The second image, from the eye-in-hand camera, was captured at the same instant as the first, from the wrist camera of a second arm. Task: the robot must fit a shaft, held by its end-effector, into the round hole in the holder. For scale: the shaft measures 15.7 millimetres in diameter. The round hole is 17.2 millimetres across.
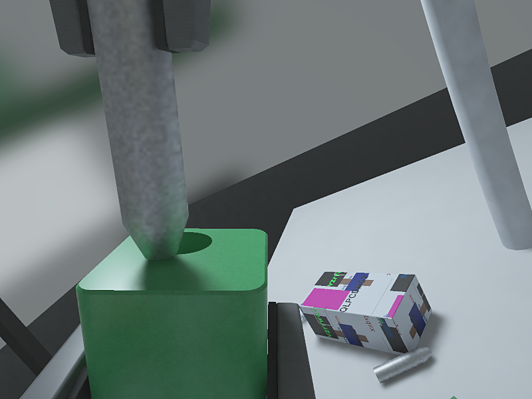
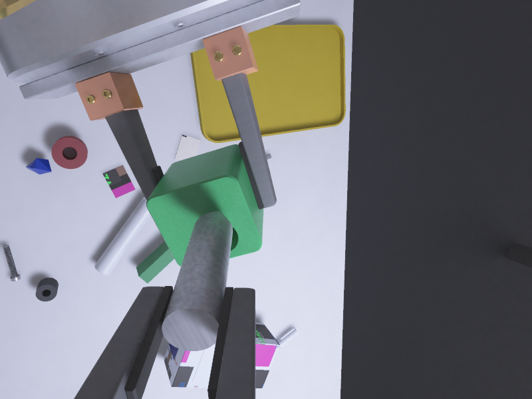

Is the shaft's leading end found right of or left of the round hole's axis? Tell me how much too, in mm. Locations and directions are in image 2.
left, 3.4 mm
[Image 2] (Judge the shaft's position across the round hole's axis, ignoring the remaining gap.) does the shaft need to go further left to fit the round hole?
no
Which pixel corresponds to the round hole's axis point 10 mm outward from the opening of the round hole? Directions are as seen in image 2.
(215, 251)
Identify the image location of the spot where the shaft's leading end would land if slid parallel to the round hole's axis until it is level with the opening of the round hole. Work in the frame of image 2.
(216, 217)
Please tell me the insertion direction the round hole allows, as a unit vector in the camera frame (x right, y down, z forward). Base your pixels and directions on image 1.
[0.00, 0.97, 0.25]
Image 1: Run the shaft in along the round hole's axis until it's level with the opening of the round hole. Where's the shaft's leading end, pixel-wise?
(161, 257)
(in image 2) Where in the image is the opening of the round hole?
(219, 238)
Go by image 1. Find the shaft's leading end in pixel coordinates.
(161, 253)
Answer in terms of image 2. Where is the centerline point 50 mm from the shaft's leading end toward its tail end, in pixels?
(198, 300)
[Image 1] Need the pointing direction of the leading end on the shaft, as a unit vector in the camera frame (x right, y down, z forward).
[0.04, 0.96, 0.27]
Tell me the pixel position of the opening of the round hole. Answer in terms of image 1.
(181, 242)
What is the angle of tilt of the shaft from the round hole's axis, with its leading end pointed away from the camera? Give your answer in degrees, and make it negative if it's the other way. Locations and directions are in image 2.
2
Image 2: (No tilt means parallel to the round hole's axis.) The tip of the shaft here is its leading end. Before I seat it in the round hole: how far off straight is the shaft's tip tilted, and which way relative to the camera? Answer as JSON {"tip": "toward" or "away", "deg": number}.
{"tip": "away", "deg": 2}
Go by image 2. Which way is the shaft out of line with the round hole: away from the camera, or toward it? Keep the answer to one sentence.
It is out of line toward the camera.
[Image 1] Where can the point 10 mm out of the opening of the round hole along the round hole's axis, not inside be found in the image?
(179, 208)
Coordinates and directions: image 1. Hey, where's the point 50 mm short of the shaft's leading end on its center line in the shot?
(132, 39)
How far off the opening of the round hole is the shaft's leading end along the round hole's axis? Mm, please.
1.1 mm
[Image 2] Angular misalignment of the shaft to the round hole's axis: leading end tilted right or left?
left
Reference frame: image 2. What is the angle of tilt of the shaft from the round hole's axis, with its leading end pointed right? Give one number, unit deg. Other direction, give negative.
-2
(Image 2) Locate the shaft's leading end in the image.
(215, 218)
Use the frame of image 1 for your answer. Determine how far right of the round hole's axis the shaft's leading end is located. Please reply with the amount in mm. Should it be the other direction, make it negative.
-5.4
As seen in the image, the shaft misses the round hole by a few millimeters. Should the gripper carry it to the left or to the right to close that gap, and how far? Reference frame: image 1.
To the right, 5.4 mm
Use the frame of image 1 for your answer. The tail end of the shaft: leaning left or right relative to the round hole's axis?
left
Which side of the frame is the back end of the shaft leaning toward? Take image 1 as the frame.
Left
